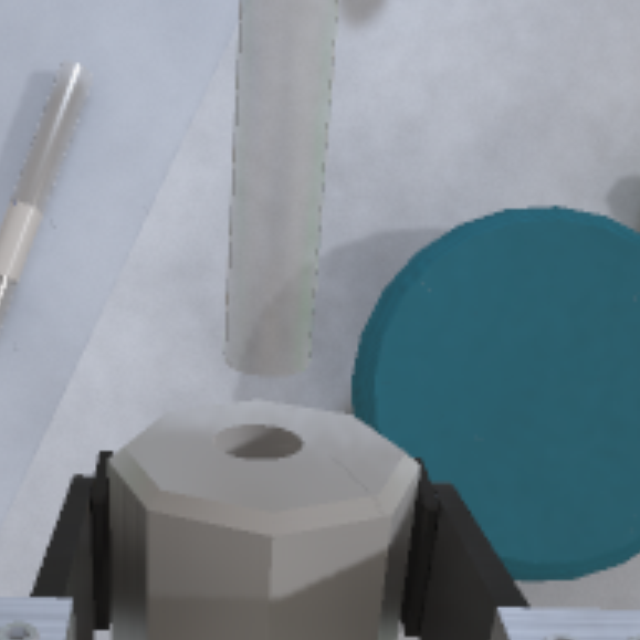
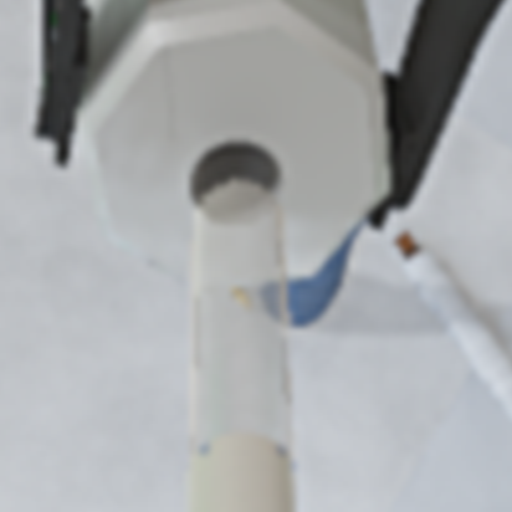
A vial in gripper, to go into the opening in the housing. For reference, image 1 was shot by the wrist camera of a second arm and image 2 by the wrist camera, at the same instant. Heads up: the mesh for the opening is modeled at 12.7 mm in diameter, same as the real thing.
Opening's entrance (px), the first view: [257, 441]
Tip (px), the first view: [266, 365]
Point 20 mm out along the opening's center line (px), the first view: [264, 300]
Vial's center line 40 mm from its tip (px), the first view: [286, 35]
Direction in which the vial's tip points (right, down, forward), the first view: [-0.03, 0.91, 0.41]
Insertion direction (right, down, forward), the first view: [-0.02, 0.89, 0.46]
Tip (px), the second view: [238, 217]
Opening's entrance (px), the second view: [236, 184]
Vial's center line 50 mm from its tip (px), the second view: [241, 477]
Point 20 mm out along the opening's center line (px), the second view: [241, 264]
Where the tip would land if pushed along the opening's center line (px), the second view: [235, 172]
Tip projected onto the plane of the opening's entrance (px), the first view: [262, 446]
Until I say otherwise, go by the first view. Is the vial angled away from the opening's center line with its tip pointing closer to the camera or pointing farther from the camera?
Closer
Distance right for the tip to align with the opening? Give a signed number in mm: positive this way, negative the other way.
-1
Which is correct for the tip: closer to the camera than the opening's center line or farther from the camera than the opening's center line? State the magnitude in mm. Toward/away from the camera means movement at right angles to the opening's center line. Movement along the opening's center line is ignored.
Closer, 2 mm
